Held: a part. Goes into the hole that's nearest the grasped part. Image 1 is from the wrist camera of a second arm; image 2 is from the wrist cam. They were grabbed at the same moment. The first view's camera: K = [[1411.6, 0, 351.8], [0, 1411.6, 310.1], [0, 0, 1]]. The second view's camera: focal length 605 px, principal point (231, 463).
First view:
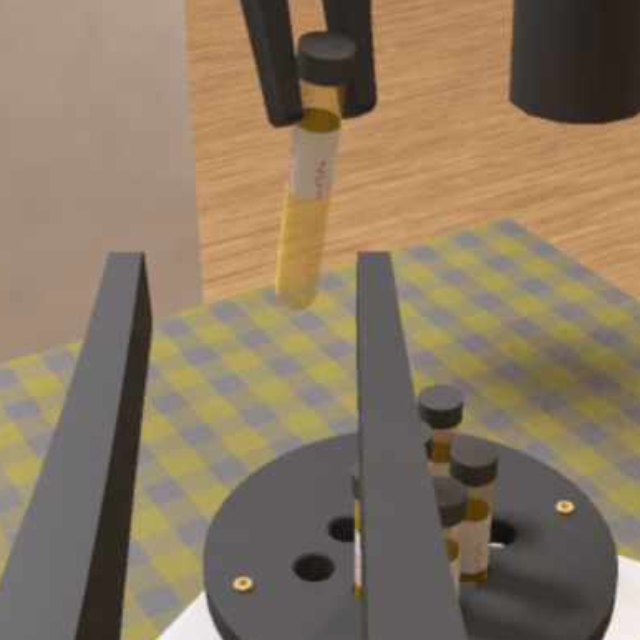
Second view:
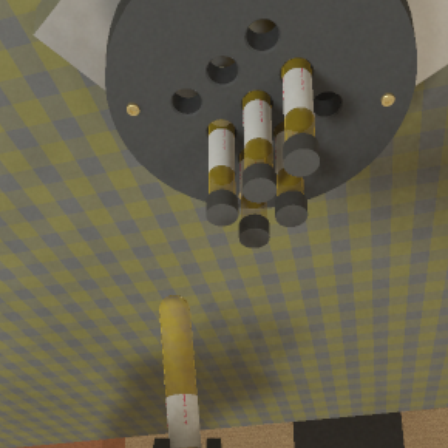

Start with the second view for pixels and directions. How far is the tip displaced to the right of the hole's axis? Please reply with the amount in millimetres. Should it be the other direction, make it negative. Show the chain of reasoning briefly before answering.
Tip at (173, 296), hole at (186, 103)
Gap along the axis ≈ 69.6 mm
Pushed straight in, it lands at (177, 102)
Its miss has a component of 9.7 px left
Scale that way ≈ 3.19 px/mm
Offset = 9.7 / 3.19 = 3.0 mm
Answer: -3.0

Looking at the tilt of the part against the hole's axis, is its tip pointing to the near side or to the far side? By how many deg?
Near side, 10°

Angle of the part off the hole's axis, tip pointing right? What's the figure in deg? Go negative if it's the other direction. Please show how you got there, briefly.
Tip at (173, 296)
30 mm back along its center line: (181, 400)
If it were straight, that would be at (171, 394)
The difference has a component of 10.0 px right
At about 3.7 px/mm, that's 10.0 / 3.7 = 2.7 mm
Its tail end leans asin(2.7 / 30) = 5° that way, so its tip points left
Answer: -5
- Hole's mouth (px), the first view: (314, 566)
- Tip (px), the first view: (294, 304)
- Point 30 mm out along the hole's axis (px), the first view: (312, 460)
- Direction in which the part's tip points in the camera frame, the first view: [-0.12, 0.77, 0.63]
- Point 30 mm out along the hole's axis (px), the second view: (186, 181)
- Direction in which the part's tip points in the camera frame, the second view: [-0.09, -0.99, 0.11]
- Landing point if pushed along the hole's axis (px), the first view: (301, 568)

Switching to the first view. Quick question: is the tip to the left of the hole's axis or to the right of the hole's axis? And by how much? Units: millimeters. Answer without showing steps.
Left, 3.0 mm

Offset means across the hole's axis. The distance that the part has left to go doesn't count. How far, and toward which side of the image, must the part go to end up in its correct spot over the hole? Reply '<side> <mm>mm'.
right 3.0mm

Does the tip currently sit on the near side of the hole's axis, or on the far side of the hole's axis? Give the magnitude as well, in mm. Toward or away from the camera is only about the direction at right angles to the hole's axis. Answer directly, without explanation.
Near side, 0.7 mm
